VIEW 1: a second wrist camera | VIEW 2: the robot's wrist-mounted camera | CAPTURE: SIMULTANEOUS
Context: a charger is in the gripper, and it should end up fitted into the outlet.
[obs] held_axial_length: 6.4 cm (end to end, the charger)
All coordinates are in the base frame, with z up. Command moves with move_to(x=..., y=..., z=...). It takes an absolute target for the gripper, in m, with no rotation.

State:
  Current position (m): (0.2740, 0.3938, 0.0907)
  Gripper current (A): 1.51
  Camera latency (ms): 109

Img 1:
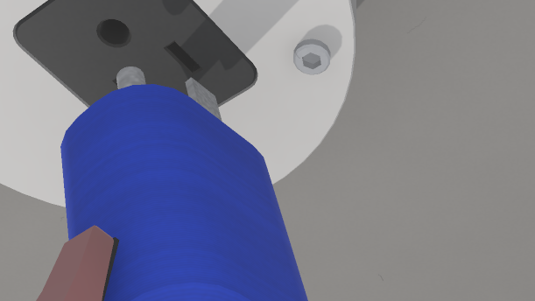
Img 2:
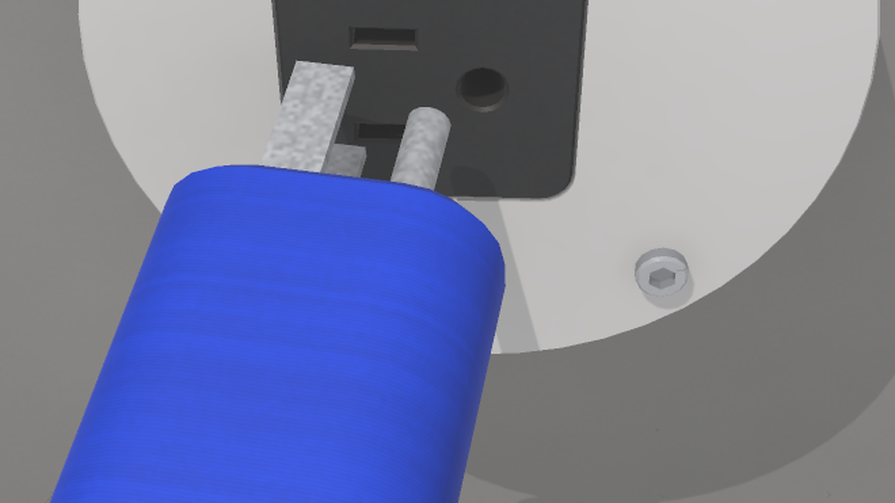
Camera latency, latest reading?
109 ms
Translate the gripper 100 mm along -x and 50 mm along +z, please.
move_to(x=0.1740, y=0.3938, z=0.1407)
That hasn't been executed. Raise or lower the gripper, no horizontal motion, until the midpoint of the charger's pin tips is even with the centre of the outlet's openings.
move_to(x=0.2740, y=0.3938, z=0.0856)
